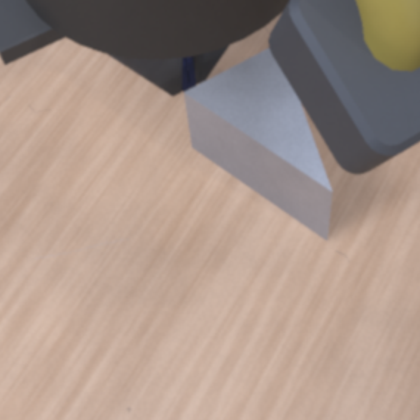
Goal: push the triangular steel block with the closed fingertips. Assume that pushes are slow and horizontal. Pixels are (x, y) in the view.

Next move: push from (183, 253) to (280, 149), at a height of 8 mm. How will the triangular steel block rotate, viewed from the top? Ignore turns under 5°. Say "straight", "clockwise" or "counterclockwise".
counterclockwise
